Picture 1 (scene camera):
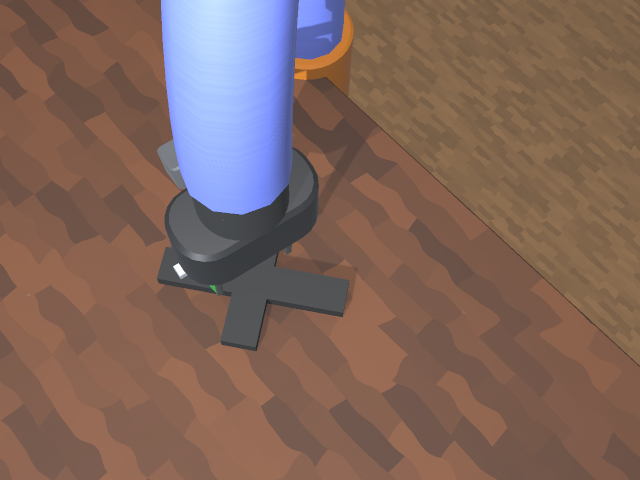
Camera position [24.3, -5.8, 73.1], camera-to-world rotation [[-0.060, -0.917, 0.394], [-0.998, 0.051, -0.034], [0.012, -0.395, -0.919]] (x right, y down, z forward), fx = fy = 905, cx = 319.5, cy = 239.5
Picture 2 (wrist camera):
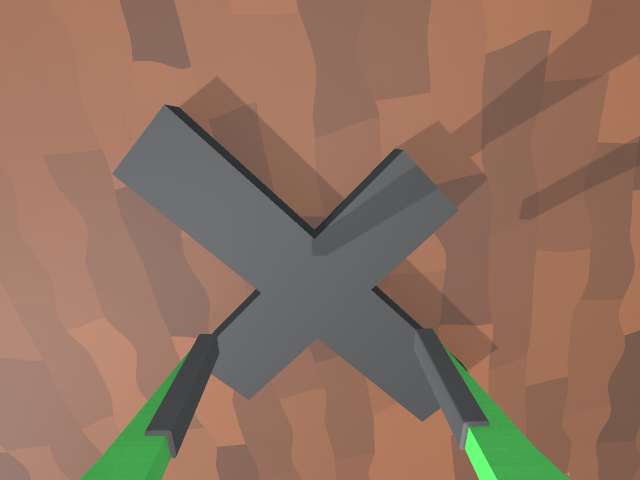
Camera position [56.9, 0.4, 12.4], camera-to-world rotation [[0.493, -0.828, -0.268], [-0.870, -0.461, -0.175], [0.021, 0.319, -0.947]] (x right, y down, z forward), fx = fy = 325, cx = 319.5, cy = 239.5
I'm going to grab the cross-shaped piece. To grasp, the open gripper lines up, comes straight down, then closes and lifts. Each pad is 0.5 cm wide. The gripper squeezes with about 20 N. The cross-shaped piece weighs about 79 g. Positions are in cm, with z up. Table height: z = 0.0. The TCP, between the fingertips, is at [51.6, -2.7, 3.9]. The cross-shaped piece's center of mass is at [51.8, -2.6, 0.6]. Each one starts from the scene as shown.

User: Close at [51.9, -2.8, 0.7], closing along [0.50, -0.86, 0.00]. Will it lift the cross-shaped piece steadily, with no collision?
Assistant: Yes

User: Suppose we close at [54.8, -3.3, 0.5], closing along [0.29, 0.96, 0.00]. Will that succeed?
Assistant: Yes.

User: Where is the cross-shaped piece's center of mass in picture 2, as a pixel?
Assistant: [316, 284]

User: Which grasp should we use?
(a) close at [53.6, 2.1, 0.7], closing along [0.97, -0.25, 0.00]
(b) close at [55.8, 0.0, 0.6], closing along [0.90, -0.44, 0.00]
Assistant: (a)

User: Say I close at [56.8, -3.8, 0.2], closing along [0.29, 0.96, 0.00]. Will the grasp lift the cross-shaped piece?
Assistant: Yes

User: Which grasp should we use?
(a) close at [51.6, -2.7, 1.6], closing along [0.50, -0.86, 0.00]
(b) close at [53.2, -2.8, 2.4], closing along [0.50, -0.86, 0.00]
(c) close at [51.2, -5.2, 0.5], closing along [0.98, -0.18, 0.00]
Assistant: (c)

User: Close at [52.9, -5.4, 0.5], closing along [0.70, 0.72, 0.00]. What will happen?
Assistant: A finger hits the cross-shaped piece on the way in.

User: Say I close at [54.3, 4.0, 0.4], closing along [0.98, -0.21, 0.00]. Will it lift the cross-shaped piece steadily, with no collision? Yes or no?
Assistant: Yes
